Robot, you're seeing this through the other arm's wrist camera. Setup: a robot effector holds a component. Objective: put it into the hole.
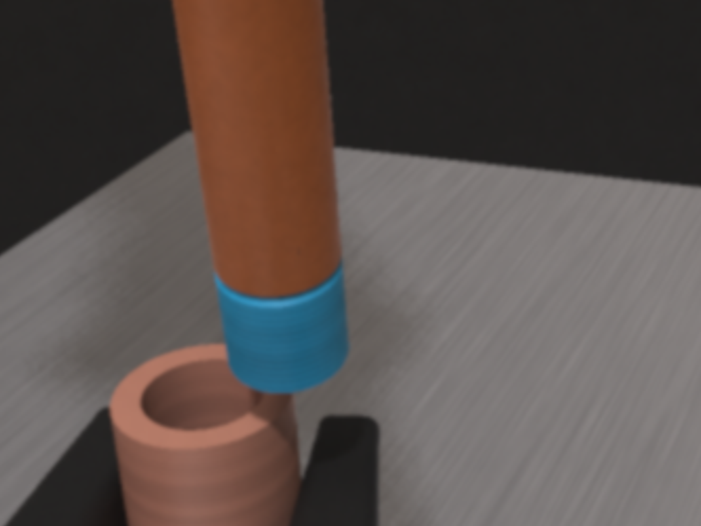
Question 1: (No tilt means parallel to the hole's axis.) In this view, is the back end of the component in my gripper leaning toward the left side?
Yes

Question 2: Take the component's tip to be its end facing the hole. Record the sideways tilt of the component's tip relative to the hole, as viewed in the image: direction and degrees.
Right, 1.7°

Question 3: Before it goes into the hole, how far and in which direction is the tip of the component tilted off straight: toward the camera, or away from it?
9.1° away from the camera

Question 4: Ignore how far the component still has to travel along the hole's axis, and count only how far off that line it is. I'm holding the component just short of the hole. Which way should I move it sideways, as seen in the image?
Left.

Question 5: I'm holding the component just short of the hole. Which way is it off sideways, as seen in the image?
Right.

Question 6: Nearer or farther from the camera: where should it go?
farther

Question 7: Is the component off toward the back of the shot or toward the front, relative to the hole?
Toward the front

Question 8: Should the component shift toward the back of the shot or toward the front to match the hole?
Toward the back
